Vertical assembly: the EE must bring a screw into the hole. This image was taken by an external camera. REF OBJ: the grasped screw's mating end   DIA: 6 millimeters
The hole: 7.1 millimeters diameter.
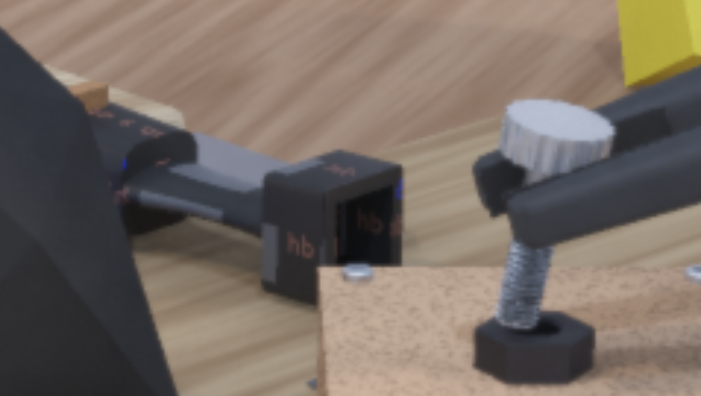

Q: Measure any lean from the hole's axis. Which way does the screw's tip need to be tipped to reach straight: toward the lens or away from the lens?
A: Toward the lens, by 4°.
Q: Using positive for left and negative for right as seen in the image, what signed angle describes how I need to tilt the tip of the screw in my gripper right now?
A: -10°
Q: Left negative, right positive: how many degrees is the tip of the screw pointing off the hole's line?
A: -10°
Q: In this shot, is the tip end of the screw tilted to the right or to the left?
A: It's tilted to the left.
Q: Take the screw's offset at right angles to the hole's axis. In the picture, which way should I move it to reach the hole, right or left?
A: right
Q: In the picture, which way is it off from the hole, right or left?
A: left
